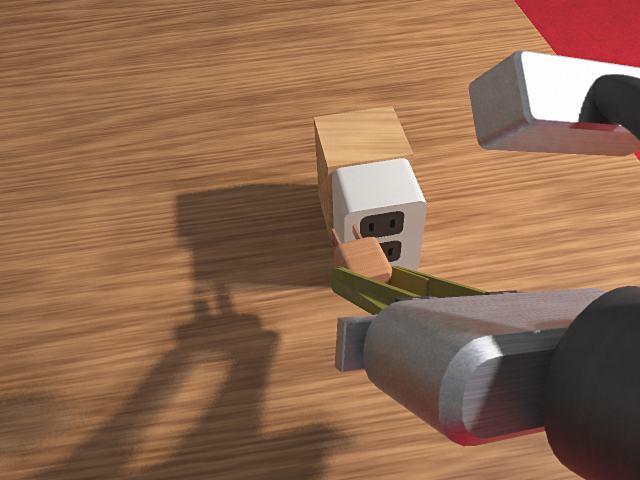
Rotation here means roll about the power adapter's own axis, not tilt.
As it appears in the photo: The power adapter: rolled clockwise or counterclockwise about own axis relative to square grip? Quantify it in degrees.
Counterclockwise, 18 deg
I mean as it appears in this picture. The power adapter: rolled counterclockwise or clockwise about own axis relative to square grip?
Counterclockwise
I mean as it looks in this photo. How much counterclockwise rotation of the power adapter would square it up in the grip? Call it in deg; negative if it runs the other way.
-18
